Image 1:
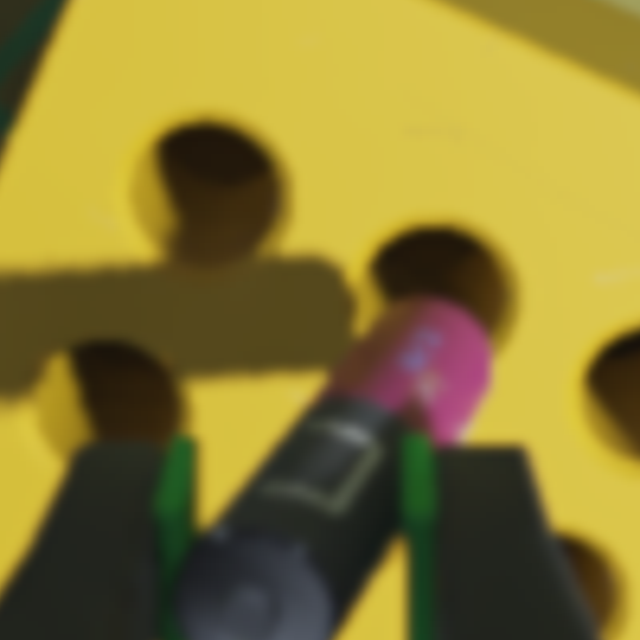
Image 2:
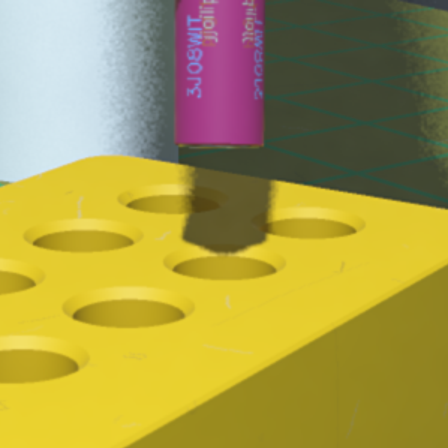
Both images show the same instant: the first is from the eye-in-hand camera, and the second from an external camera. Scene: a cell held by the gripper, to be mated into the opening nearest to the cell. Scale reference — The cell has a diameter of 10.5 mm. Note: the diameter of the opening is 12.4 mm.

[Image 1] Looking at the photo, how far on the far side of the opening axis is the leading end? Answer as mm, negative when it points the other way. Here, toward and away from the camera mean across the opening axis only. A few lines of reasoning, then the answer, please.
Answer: Image 1: leading end at [427, 362], opening at [432, 299]
Image 2: leading end at [219, 147], opening at [224, 261]
Let g be the gap along the axis, d the offset away from image 1's camera, and s the offset to the right in image 1
s ≈ -0.8 mm
In image 1 it looks 4.7 mm out along the axis: 0.29 g + 0.96 d + 0.01 s = 4.7
In image 2 it looks 13.5 mm out along the axis: 0.96 g + 0.01 d - 0.29 s = 13.5
Solving: g = 13.8 mm, d = 0.7 mm
=> 0.7
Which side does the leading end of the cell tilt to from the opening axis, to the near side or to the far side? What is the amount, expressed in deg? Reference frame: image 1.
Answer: near side, 1°
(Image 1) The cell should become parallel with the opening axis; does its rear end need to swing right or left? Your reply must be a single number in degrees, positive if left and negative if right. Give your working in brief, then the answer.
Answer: Leading end at [427, 362]
30 mm back along its center line: [318, 516]
If it were straight, that would be at [437, 509]
The difference has a component of 119.6 px left
At about 15.67 px/mm, that's 119.6 / 15.67 = 7.6 mm
Its rear end leans asin(7.6 / 30) = 15° that way, so its leading end points right
=> -15
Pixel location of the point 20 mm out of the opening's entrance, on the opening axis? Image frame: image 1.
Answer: [438, 377]
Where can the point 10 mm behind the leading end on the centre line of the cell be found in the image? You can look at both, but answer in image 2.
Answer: [219, 61]
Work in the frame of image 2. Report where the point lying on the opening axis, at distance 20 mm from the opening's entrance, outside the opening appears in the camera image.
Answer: [225, 97]
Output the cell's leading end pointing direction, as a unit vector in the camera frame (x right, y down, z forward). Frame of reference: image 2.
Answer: [-0.01, 1.00, 0.09]
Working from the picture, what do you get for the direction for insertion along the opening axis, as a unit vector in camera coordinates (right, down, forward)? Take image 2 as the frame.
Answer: [-0.04, 0.94, 0.34]
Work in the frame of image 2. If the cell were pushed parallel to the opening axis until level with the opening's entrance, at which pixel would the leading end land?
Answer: [218, 259]
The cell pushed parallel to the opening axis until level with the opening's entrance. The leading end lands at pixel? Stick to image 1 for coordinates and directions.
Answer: [424, 309]
